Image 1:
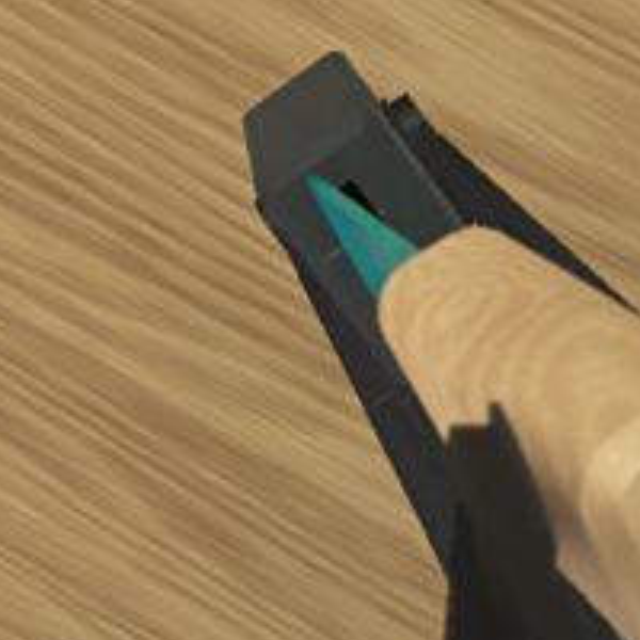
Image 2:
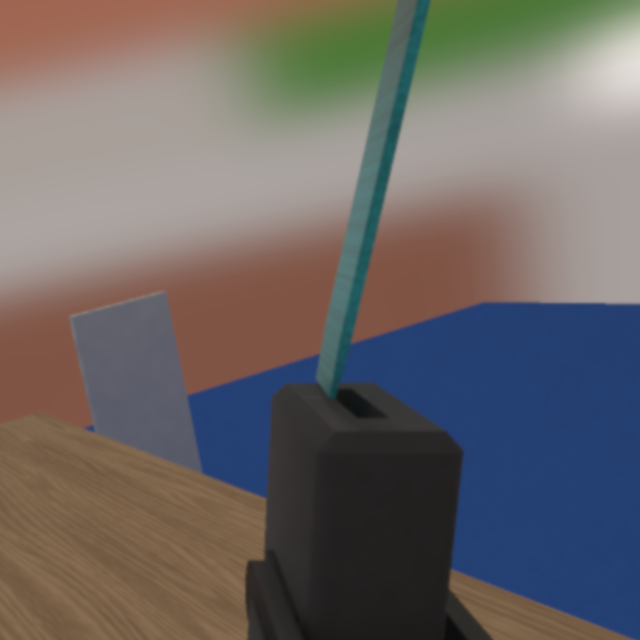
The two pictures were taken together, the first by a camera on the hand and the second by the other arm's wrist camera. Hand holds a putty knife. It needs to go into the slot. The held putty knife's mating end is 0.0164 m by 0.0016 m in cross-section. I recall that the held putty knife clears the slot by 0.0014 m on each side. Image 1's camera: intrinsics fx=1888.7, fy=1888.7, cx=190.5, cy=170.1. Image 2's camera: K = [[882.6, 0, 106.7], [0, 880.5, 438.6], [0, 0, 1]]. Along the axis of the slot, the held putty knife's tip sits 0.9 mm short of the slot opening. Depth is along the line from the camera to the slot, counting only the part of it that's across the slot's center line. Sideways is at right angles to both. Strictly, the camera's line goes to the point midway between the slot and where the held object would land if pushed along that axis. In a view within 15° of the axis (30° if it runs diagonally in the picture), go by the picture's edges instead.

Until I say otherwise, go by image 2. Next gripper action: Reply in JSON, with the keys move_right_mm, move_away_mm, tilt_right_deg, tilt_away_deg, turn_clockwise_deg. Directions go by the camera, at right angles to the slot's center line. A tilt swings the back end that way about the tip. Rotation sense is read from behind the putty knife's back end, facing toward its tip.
{"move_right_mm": 4.2, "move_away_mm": -4.3, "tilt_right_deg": -9, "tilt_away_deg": -3, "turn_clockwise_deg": -7}
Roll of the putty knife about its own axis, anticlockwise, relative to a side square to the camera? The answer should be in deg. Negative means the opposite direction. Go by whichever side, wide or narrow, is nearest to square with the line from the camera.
9
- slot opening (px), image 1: (382, 248)
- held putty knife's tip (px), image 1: (339, 231)
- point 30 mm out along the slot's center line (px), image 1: (413, 328)
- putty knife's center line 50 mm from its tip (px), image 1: (451, 323)
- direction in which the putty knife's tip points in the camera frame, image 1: [-0.14, -0.15, 0.98]
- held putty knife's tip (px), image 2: (324, 388)
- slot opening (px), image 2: (354, 402)
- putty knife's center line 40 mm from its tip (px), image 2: (390, 98)
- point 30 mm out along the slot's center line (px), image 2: (370, 178)
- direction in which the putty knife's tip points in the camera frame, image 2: [-0.16, 0.96, 0.25]
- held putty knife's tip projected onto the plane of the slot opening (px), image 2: (324, 394)
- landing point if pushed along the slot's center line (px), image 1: (338, 229)
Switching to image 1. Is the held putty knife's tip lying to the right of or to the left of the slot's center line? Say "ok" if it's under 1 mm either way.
left
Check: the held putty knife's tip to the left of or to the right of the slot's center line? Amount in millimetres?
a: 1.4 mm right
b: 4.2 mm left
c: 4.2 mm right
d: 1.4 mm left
b
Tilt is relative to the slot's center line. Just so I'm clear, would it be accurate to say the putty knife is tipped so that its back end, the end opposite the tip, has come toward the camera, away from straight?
Yes
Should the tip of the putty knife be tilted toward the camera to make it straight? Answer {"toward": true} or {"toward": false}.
{"toward": true}
